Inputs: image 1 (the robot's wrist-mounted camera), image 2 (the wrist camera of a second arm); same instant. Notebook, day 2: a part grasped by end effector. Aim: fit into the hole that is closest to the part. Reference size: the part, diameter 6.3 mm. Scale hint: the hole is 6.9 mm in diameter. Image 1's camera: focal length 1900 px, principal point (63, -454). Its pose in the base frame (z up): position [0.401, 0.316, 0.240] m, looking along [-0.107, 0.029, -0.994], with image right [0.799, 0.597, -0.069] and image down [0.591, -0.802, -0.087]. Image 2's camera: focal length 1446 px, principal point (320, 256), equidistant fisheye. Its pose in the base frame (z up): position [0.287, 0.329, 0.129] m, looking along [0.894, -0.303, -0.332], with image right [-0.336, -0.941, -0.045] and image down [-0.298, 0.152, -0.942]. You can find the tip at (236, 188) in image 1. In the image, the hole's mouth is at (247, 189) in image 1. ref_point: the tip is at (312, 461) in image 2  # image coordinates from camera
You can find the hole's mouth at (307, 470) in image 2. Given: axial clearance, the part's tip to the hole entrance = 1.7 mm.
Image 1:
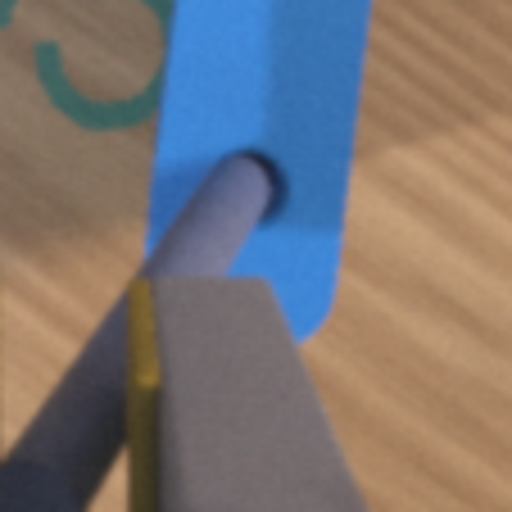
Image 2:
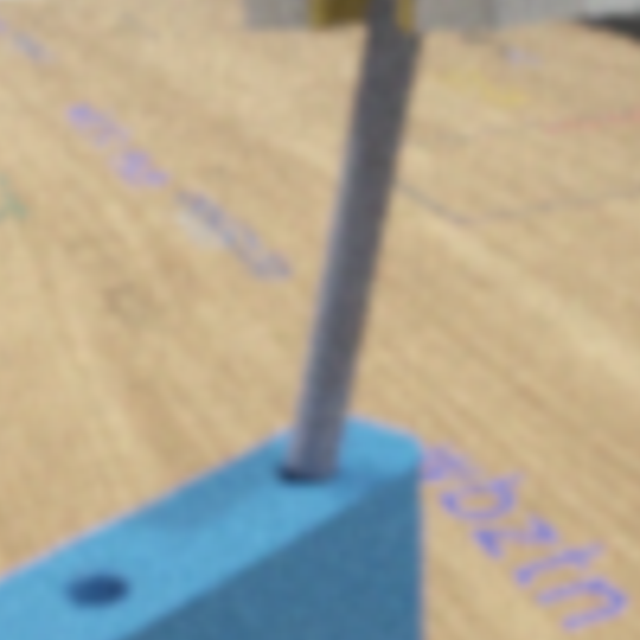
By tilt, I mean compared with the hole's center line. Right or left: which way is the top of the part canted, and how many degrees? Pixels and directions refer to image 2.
Right, 12 degrees
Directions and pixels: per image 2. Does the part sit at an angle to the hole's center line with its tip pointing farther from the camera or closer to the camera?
farther
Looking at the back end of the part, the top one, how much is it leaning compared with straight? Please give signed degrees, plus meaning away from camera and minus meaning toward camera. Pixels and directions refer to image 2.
-5°
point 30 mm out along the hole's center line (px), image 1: (257, 280)
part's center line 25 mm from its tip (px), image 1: (180, 276)
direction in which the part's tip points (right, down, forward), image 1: [0.28, 0.03, 0.96]
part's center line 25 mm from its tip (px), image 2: (349, 271)
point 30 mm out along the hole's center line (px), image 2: (294, 232)
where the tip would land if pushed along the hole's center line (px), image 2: (313, 474)
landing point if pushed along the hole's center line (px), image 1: (236, 184)
